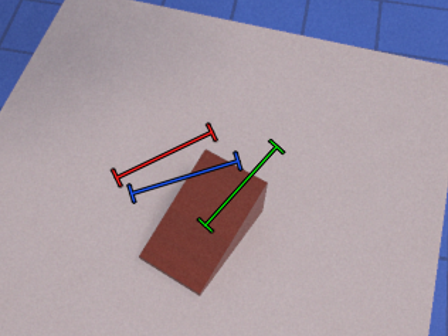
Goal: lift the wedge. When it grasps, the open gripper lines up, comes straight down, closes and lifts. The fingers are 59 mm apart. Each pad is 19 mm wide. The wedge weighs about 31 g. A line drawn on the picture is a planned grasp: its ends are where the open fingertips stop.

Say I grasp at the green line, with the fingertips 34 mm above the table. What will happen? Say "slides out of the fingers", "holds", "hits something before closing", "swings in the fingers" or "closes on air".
closes on air
